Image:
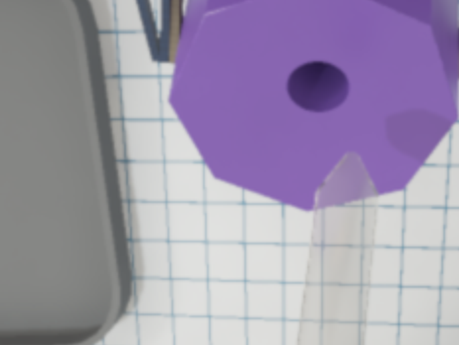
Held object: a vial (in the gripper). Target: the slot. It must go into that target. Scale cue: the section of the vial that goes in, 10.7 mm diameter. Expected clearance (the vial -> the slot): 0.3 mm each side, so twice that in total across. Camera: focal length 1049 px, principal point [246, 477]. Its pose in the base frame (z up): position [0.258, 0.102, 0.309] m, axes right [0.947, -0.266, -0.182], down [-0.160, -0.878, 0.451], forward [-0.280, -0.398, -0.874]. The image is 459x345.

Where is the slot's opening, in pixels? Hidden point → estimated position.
[318, 87]

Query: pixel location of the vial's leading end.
[351, 157]

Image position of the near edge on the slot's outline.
[319, 61]

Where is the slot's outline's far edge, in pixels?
[316, 112]

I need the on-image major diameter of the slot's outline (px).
63

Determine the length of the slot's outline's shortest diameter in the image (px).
51

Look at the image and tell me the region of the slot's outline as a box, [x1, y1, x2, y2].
[286, 61, 349, 112]

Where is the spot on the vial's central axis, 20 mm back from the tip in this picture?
[341, 245]

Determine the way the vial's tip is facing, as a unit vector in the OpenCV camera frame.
[0.13, -0.87, 0.48]

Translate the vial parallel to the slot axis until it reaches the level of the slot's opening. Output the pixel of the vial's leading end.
[355, 102]

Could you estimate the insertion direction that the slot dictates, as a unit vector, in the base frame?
[0.10, 0.55, -0.83]

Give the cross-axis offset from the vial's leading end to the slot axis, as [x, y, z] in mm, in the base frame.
[-5.6, 4.4, 2.3]

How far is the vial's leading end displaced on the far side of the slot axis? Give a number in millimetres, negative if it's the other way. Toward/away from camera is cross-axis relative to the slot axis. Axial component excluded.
3.0

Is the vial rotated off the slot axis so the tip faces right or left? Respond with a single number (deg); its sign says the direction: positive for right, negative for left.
2.1

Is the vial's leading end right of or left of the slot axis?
right

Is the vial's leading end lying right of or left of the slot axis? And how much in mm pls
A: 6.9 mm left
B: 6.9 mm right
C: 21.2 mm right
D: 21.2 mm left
B

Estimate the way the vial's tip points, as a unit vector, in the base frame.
[0.13, 0.54, -0.83]

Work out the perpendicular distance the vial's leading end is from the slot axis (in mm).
7.5
